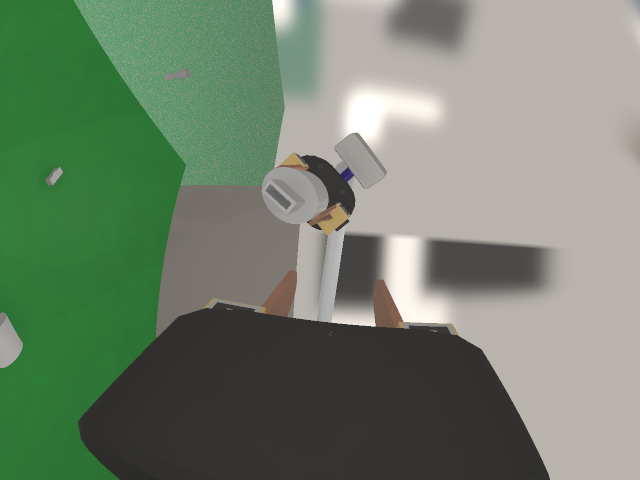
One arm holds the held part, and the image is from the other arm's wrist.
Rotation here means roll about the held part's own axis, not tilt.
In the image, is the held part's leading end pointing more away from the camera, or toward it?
toward

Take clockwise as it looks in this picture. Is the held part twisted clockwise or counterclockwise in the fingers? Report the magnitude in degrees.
counterclockwise, 8.1°

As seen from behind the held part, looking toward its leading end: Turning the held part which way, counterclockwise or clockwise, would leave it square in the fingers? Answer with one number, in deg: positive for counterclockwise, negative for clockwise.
+8.1

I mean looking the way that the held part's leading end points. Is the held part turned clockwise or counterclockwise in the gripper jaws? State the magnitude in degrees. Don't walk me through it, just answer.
clockwise, 8.1°

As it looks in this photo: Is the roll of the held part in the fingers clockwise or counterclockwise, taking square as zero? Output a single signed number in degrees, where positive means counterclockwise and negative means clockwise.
+8.1
